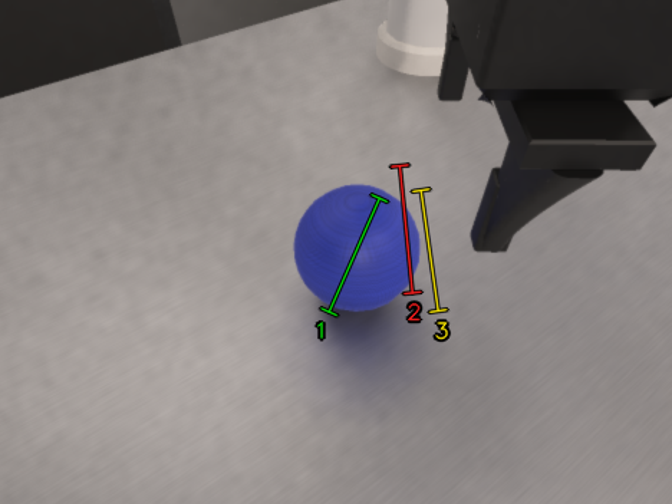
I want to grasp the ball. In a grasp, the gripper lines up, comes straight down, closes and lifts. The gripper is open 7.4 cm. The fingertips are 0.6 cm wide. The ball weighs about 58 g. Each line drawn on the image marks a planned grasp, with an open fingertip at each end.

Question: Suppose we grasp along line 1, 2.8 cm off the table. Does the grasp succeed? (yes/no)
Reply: yes
